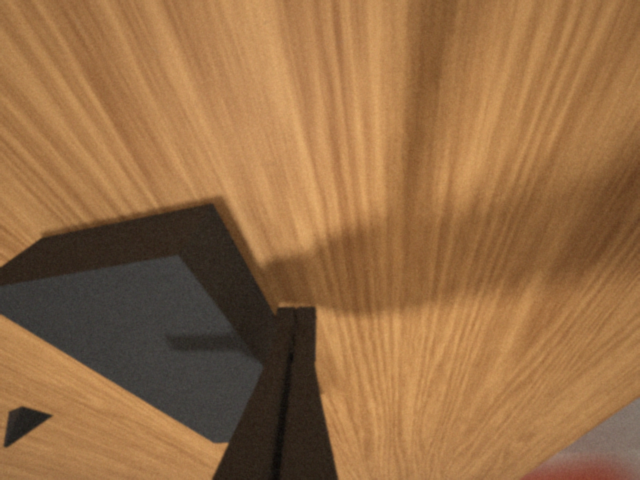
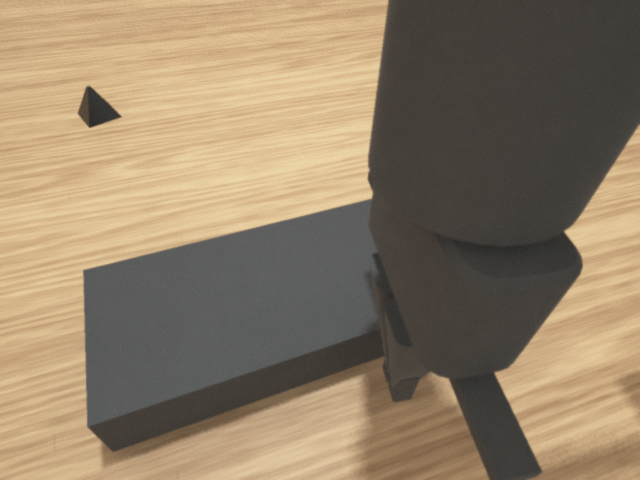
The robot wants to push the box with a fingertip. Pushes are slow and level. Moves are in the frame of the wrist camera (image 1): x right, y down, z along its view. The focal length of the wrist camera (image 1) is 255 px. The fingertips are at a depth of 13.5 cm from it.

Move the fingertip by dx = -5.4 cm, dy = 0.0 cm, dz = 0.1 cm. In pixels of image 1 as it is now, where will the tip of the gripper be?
(195, 312)

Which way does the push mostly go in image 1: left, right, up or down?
left

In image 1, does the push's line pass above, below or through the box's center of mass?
Above it

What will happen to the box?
It slides, and turns counterclockwise by about 20° (seen from above).

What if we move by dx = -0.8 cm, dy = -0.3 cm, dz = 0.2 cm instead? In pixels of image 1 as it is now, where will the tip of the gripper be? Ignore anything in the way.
(282, 304)

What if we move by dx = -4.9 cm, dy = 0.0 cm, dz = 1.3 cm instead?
(214, 305)

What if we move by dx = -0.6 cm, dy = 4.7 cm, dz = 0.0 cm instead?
(286, 401)
